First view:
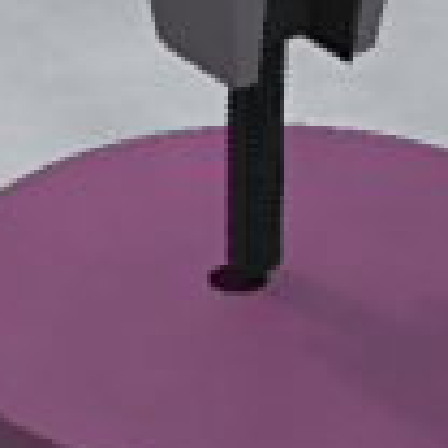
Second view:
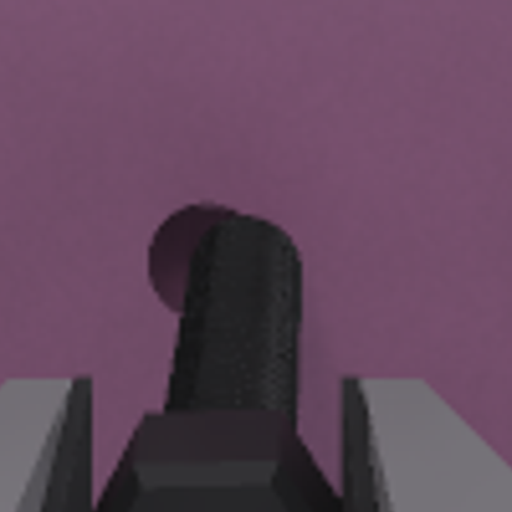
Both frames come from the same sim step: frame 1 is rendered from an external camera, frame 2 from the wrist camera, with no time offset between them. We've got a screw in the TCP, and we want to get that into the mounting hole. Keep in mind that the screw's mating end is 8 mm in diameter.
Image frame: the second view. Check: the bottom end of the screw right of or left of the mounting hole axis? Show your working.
Tip at [246, 268], mounting hole at [206, 262]
Gap along the axis ≈ 1.8 mm
Pushed straight in, it lands at [246, 259]
Its miss has a component of 39.4 px right
Scale that way ≈ 14.06 px/mm
Offset = 39.4 / 14.06 = 2.8 mm
=> Right
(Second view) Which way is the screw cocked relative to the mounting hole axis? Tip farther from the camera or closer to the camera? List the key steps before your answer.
Tip at [246, 268]
30 mm back along its center line: [224, 470]
If it were straight, that would be at [234, 451]
The difference has a component of 19.9 px farther from the camera
At about 18.0 px/mm, that's 19.9 / 18.0 = 1.1 mm
Its tail end leans asin(1.1 / 30) = 2° that way, so its tip points closer to the camera
=> Closer
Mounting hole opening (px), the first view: [238, 278]
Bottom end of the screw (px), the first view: [254, 260]
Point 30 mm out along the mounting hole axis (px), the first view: [238, 80]
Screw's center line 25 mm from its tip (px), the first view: [256, 99]
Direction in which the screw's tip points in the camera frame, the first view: [-0.05, 0.81, 0.59]
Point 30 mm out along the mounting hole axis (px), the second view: [185, 440]
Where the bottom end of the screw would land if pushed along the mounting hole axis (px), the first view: [254, 272]
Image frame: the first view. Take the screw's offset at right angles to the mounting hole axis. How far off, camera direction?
1.8 mm too far from the camera.
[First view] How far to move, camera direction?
1.8 mm toward the camera.
